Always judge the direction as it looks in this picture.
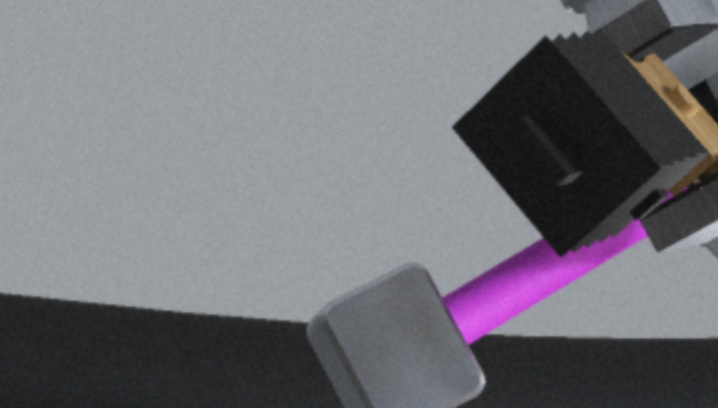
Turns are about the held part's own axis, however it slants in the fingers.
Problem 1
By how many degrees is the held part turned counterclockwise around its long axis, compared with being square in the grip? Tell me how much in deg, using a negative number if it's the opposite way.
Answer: +12
